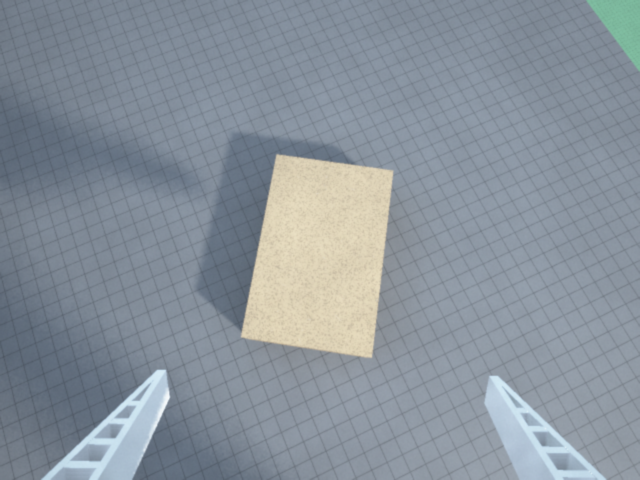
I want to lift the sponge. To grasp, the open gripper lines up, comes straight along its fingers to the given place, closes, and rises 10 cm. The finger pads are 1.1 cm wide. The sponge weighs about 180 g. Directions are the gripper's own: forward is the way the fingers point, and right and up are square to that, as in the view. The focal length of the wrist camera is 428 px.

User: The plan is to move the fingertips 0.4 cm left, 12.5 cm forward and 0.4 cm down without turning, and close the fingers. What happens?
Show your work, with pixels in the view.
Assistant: Open fingertips: (233, 254) and (406, 257)
Their height above the table: 1.1 cm
Way in: clear.
The fingers overlap it by 2.7 cm from their tips.
Width at the pads: 7.3 cm
Once gripped, the pads press on it about 10° from head-on.
Weight: about 180 g
Center of mass: (321, 255)
The pads can hold that.
Answer: It's held firmly, and lifts cleanly.
